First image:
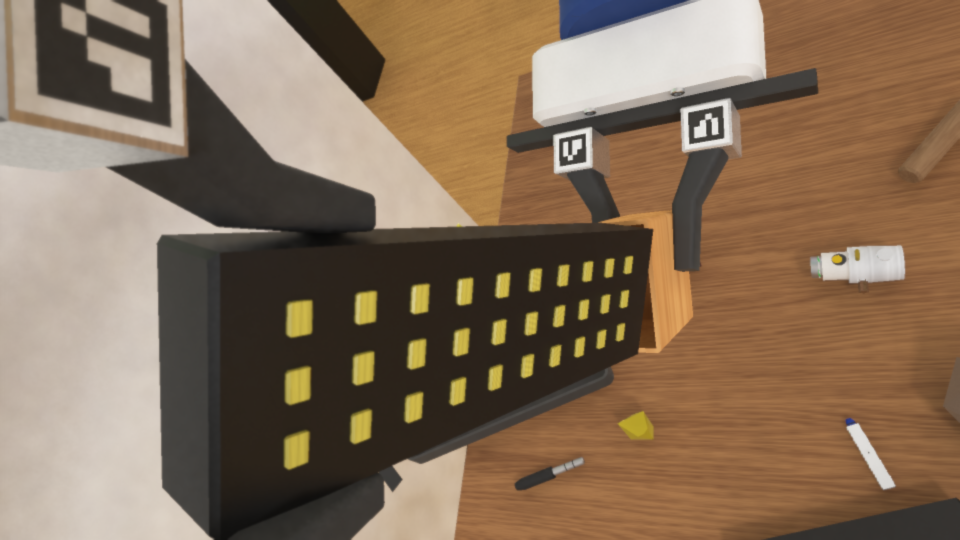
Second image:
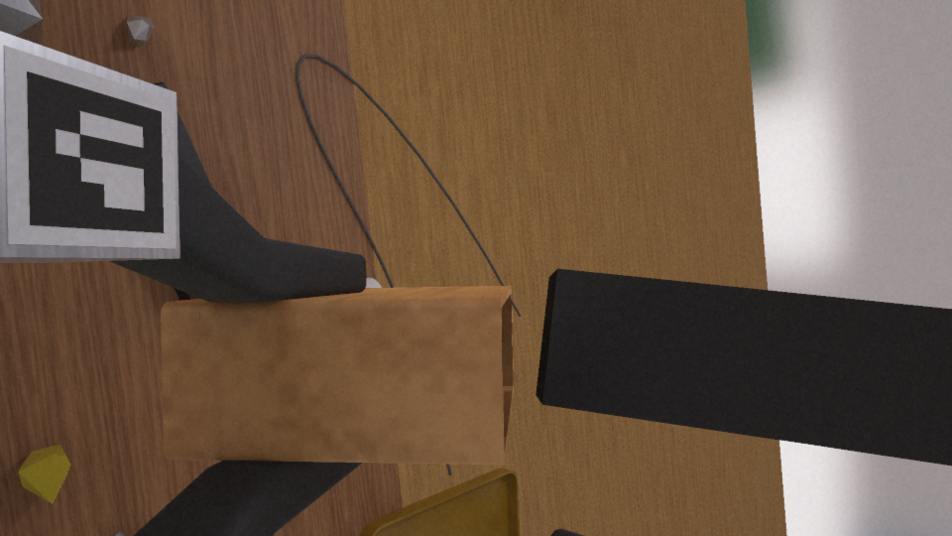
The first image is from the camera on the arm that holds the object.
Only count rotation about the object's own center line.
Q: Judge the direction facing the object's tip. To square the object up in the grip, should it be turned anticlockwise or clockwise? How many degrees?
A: Clockwise, 10°

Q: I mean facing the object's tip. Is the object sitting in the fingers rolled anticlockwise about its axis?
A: Yes

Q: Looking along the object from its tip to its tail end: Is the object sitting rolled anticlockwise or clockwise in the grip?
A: Anticlockwise
